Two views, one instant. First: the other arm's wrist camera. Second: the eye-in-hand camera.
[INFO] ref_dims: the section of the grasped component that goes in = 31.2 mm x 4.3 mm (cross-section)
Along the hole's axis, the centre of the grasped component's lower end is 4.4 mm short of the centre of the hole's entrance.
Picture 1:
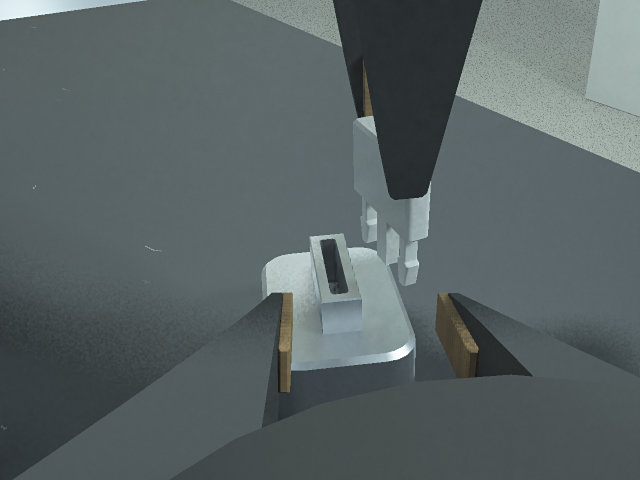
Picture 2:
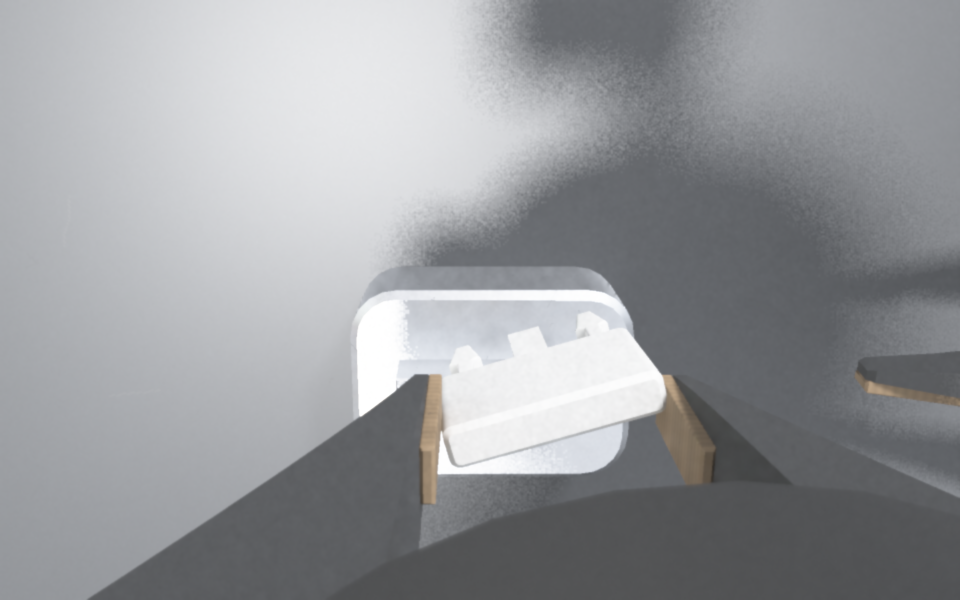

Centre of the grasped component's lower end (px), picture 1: (387, 259)
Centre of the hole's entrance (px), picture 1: (333, 264)
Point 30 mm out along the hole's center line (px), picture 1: (328, 178)
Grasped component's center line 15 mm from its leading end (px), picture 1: (388, 217)
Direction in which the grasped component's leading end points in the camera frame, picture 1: [0.05, 0.84, 0.54]
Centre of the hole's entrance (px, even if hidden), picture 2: (488, 405)
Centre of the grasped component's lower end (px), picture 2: (525, 339)
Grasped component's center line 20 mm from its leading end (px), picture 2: (538, 375)
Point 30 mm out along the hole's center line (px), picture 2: (494, 474)
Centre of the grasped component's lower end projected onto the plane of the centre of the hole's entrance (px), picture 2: (523, 332)
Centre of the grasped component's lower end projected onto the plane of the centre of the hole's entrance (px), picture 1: (387, 271)

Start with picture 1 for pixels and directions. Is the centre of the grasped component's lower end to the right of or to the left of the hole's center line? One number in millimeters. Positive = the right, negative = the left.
17

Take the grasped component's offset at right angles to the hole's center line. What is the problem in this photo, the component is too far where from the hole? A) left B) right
B

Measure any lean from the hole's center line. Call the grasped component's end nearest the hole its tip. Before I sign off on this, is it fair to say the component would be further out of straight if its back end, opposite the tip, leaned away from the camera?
No

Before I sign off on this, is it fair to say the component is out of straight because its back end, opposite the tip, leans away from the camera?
No

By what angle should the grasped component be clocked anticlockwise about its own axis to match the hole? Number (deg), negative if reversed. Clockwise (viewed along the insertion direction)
-15.7

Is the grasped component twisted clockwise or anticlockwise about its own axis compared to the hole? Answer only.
Anticlockwise

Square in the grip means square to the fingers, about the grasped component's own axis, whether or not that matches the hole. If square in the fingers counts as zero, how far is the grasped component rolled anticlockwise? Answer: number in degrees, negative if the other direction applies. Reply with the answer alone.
15.7

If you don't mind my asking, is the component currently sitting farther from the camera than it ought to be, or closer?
closer

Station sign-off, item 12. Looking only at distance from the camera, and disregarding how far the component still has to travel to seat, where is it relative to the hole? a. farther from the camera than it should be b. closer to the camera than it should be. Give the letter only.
b
